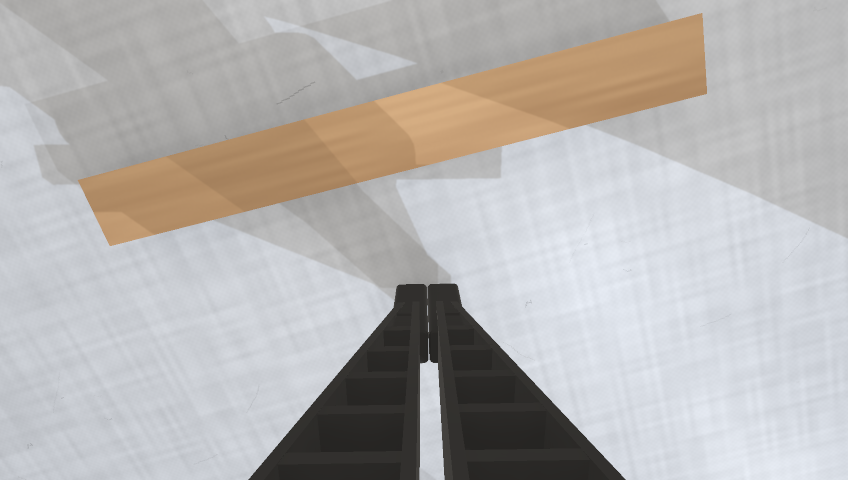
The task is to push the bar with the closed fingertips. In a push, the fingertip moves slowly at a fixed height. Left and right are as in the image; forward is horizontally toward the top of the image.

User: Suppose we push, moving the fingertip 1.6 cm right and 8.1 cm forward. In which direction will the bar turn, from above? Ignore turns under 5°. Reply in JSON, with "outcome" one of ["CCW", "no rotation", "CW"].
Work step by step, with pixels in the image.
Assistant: The push goes from (427, 297) to (485, 31).
In the image, it goes mostly up.
The center of mass is at (386, 136).
The push's line passes right of the center of mass.
Pushing up, right of the center of mass, turns it counterclockwise.
Answer: {"outcome": "CCW"}
